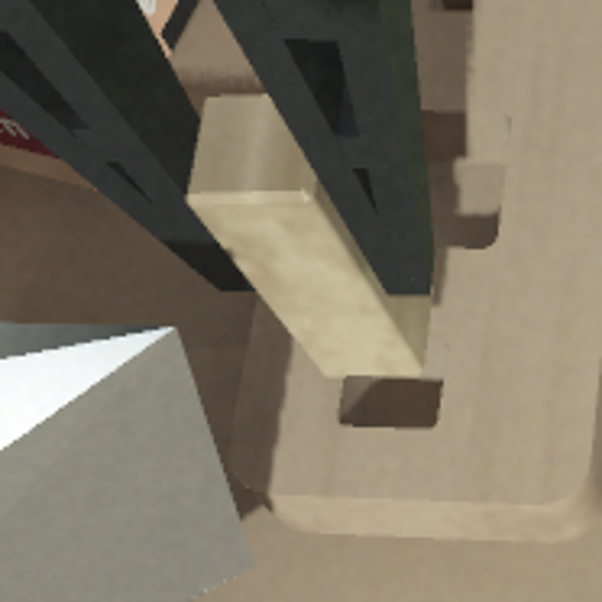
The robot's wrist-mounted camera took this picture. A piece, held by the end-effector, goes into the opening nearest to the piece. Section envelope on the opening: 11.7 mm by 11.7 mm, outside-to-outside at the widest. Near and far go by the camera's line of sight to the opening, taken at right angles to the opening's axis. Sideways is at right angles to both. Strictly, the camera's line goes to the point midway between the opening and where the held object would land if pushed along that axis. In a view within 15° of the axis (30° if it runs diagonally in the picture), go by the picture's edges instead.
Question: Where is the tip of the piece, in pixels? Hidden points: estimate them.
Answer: (380, 333)
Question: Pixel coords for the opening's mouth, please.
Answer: (393, 382)
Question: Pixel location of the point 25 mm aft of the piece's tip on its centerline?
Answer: (260, 152)
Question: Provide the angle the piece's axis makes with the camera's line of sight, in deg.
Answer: 41°
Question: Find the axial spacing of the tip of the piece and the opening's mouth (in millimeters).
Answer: 11.4 mm
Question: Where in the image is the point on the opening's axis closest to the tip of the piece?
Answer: (356, 322)
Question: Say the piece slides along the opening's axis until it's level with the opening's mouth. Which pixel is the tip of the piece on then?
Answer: (414, 392)
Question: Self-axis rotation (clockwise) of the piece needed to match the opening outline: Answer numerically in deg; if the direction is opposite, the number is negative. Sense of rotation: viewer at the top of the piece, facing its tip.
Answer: +2
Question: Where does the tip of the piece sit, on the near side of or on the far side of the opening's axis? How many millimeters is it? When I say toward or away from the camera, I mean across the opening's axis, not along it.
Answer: near side, 2.5 mm
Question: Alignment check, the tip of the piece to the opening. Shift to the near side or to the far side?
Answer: far side
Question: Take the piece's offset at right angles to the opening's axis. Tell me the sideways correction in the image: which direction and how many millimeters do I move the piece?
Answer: Left, 1.6 mm
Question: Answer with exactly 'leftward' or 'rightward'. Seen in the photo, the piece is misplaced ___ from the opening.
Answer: rightward
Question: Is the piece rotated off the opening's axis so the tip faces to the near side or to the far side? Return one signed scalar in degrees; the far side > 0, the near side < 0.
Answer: -2
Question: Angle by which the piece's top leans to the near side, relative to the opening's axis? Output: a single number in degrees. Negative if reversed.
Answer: -2
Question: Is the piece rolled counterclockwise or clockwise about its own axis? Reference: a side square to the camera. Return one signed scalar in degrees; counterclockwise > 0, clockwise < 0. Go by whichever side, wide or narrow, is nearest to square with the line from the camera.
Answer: -35
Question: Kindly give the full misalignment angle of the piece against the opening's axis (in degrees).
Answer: 3°
